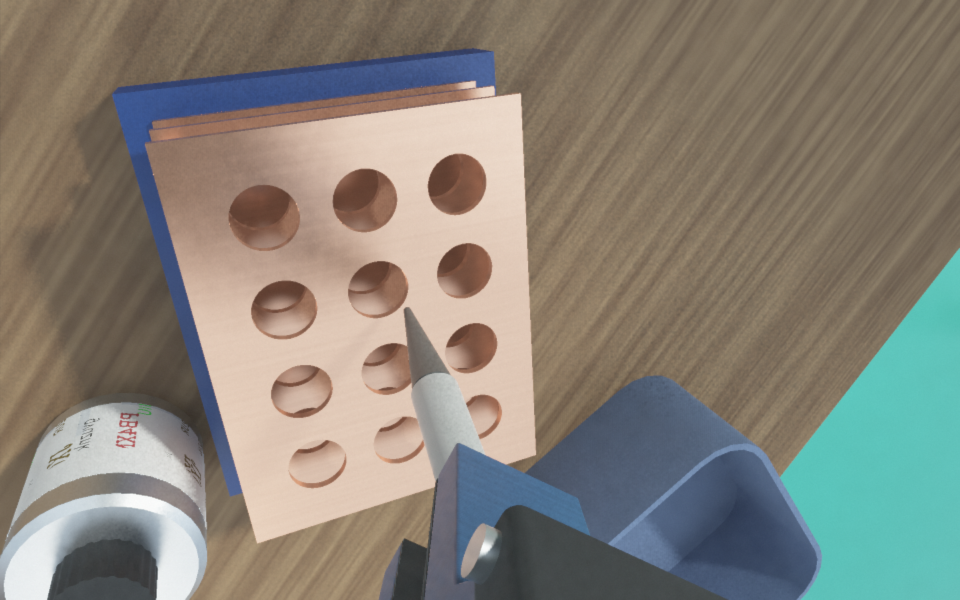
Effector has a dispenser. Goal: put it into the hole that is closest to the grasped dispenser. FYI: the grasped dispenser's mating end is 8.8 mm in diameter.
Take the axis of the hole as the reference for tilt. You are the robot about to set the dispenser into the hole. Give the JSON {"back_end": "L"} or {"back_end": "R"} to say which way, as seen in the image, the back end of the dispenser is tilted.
{"back_end": "L"}
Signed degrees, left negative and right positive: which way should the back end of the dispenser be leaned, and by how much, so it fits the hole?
+6°
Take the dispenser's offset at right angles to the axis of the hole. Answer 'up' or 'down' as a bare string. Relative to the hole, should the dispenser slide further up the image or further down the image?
up
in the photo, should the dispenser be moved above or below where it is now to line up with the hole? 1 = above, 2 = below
1
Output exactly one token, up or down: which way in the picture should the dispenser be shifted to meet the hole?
up
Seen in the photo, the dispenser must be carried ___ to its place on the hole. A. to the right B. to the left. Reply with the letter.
B
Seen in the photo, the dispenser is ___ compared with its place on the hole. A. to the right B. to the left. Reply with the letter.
A
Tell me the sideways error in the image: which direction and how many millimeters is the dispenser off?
Right, 5 mm
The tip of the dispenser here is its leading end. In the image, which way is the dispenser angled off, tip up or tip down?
Tip up
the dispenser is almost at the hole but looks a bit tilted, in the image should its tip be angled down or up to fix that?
its tip should be angled down.
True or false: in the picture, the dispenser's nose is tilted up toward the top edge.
True
